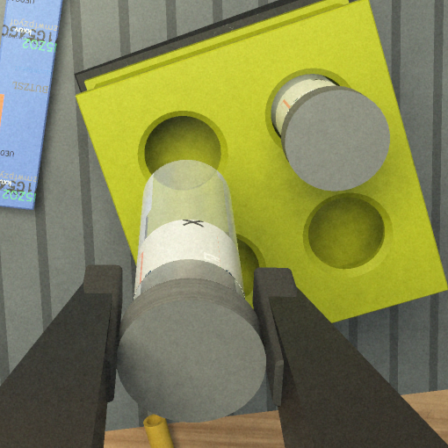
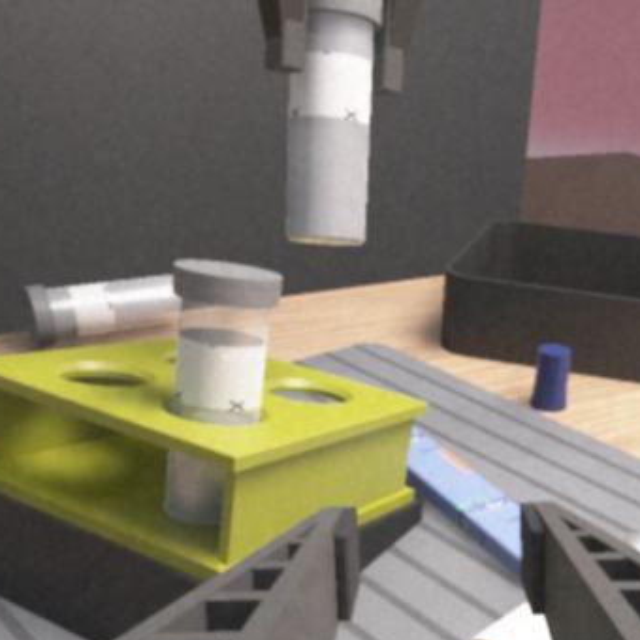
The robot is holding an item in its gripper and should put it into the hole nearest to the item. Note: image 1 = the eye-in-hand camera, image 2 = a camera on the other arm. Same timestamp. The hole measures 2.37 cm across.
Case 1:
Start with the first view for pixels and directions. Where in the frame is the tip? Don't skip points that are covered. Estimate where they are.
(186, 198)
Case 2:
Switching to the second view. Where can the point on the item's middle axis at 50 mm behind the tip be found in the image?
(331, 56)
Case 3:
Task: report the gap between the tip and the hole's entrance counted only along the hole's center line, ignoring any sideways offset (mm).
43.8 mm
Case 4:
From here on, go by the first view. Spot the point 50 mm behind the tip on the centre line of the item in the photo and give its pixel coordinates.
(189, 312)
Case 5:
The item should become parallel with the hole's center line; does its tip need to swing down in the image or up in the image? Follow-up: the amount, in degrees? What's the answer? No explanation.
down, 9.5°
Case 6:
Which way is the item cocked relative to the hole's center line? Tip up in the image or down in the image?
up
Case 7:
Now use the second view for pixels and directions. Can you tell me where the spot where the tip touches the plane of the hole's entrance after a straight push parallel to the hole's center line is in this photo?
(307, 390)
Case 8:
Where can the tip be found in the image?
(325, 242)
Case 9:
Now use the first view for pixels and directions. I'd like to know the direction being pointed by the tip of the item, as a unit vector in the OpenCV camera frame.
[0.06, -0.38, 0.92]
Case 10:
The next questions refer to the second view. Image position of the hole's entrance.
(307, 390)
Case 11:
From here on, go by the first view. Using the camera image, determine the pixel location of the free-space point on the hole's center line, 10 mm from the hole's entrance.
(183, 163)
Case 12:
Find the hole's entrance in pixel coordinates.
(182, 155)
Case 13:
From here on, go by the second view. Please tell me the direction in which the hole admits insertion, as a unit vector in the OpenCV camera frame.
[-0.16, 0.94, 0.30]
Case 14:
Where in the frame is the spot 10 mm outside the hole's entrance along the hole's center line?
(311, 358)
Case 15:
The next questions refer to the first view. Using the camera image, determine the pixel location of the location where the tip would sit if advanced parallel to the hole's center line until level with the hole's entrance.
(182, 156)
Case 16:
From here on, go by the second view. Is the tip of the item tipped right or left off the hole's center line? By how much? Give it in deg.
right, 5.0°
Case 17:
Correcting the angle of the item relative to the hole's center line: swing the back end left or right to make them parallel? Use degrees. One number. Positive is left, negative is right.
-5.0
